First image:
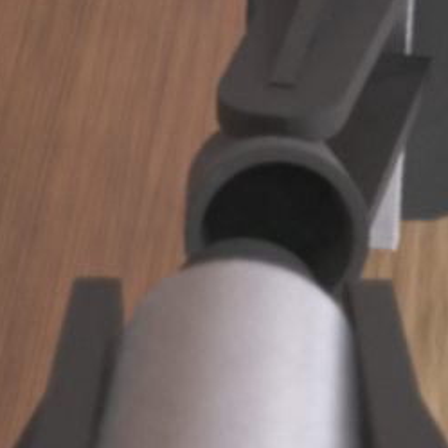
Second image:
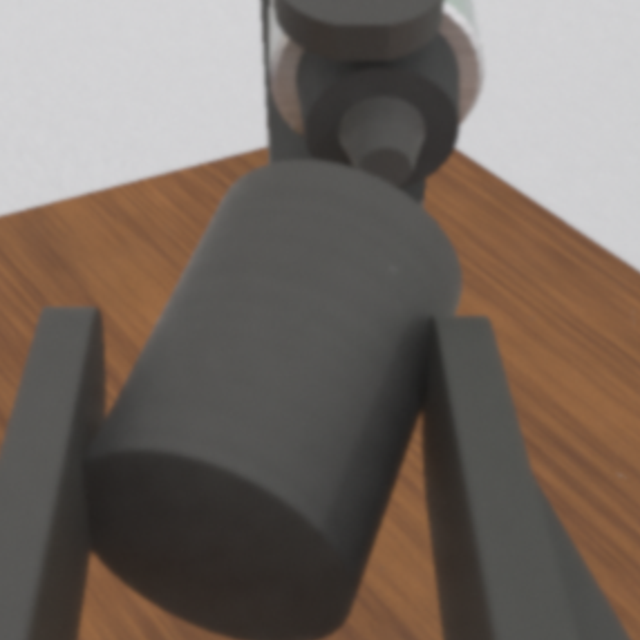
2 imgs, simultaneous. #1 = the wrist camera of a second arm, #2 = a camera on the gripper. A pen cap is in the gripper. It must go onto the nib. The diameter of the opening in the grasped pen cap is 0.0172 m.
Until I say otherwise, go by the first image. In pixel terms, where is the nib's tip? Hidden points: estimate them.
(248, 270)

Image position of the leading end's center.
(277, 237)

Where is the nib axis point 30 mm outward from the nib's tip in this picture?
(263, 136)

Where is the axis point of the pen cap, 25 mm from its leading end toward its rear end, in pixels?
(265, 197)

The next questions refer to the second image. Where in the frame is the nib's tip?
(385, 168)

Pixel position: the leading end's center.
(337, 254)

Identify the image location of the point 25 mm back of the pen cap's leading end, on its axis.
(230, 498)

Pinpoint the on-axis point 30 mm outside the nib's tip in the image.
(407, 418)

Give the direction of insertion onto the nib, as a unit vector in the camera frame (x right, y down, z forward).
[0.08, -0.58, 0.81]

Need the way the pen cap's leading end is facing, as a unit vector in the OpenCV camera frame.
[0.39, -0.62, 0.68]

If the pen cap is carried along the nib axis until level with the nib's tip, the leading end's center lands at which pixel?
(332, 147)

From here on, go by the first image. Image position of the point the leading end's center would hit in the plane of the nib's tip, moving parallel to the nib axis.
(271, 312)

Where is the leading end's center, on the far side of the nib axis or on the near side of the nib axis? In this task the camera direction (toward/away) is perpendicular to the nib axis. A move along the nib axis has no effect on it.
far side

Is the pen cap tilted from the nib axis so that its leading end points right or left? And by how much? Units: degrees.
right, 4°

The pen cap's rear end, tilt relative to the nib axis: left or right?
left

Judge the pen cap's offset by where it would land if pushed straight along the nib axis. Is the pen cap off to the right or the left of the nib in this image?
The right

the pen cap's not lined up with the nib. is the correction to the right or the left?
to the left

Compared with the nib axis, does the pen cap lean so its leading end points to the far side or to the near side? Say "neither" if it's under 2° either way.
near side
